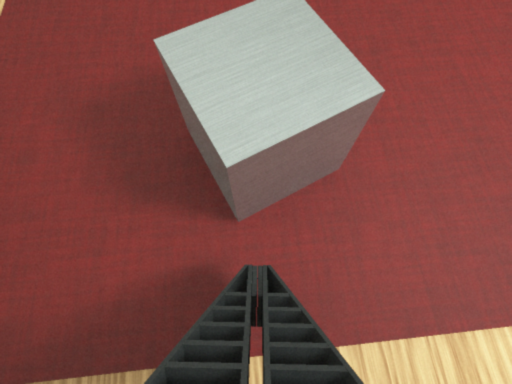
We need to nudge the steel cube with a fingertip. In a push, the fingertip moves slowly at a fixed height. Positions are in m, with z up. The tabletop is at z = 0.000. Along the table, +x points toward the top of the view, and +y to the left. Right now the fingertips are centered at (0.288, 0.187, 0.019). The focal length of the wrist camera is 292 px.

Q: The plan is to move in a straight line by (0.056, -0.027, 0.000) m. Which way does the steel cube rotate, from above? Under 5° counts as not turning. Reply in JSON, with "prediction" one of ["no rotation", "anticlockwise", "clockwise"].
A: {"prediction": "anticlockwise"}

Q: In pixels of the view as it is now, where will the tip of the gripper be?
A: (312, 159)

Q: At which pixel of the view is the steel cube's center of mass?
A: (262, 115)
